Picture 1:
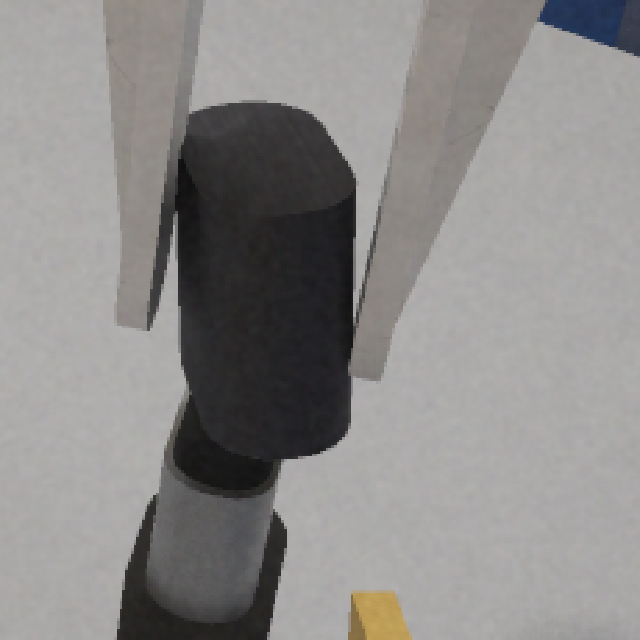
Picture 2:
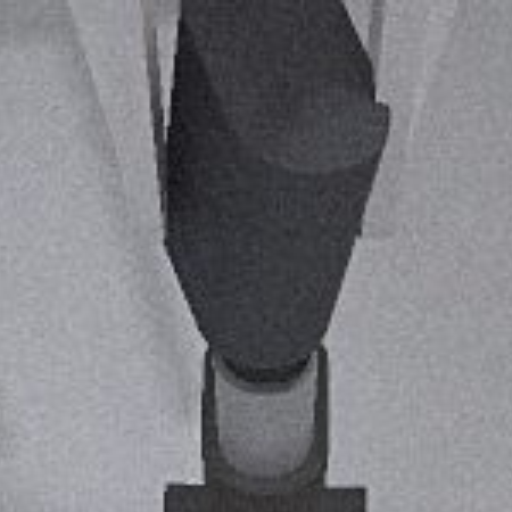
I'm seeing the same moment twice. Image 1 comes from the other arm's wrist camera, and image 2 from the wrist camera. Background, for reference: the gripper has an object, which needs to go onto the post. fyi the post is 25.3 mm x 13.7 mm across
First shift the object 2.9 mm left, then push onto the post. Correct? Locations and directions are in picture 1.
No. Swing the object's top 9 degrees right, pivoting on its lower end. Turn it 22 degrees clockwise, as seen from its top. Then make that move, and guide it straight on.
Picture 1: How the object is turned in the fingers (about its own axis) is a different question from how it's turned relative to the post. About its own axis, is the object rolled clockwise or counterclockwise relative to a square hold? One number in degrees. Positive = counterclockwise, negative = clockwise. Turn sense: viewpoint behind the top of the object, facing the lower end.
21
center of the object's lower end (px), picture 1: [261, 388]
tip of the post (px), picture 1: [229, 432]
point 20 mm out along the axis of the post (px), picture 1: [252, 297]
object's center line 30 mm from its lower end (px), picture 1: [261, 168]
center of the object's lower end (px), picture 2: [243, 271]
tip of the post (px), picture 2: [266, 311]
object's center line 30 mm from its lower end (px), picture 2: [282, 71]
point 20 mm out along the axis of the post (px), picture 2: [267, 197]
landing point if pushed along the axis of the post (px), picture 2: [244, 311]
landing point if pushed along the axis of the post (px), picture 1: [252, 437]
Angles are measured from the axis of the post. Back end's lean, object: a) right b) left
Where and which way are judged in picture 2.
a
